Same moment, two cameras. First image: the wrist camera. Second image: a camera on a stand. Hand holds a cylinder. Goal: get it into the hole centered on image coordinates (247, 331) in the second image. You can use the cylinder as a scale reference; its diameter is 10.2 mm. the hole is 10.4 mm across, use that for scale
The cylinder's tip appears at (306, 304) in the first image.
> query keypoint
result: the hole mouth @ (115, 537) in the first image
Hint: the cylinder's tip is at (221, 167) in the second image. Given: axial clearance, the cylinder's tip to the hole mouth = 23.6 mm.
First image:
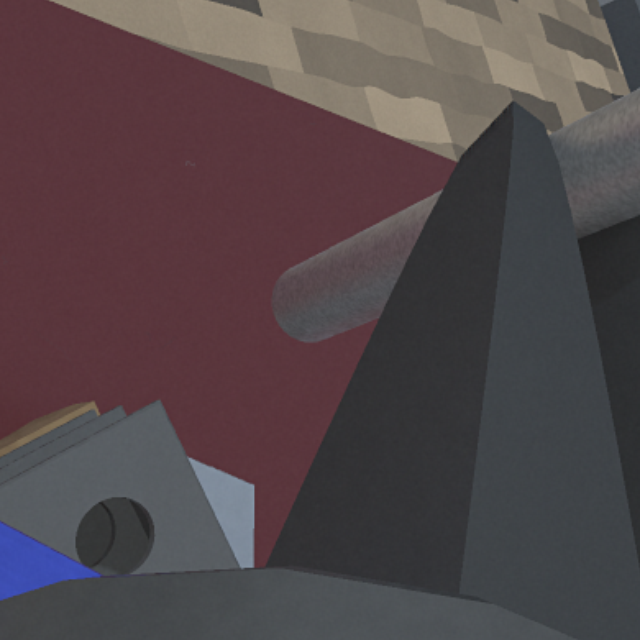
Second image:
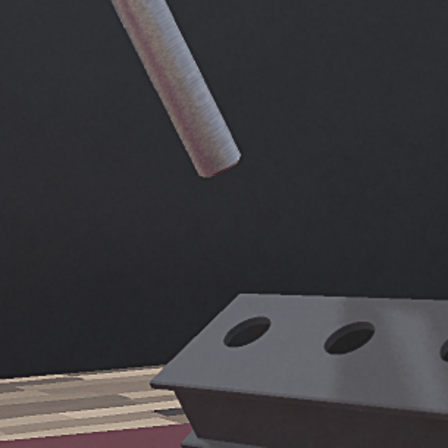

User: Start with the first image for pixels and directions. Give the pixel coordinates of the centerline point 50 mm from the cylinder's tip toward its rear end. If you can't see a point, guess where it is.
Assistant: (524, 205)
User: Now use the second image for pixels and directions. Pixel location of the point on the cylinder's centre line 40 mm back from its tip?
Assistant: (140, 5)
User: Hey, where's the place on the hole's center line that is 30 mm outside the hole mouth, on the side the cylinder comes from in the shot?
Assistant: (188, 207)
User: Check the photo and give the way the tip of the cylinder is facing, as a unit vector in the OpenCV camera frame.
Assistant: [0.40, 0.88, 0.26]
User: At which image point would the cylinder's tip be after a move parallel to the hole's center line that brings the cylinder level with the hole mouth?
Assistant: (261, 256)
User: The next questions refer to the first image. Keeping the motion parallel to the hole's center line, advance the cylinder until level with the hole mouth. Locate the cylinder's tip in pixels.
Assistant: (232, 322)
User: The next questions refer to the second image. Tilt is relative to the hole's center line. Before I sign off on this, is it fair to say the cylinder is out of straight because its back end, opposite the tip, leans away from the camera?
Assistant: Yes
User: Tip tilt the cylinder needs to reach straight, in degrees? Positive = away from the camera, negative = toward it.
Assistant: +4.7°
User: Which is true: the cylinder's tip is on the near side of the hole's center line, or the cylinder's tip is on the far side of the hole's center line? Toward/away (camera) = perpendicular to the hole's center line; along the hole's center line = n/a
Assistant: far side
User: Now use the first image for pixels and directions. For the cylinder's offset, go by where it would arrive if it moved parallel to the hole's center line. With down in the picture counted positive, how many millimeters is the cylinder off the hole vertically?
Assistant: -27.6 mm
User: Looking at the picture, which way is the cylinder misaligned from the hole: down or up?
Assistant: Up
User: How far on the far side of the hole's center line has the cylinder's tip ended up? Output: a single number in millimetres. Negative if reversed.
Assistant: 17.9
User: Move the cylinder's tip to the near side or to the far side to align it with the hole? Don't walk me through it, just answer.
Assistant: near side
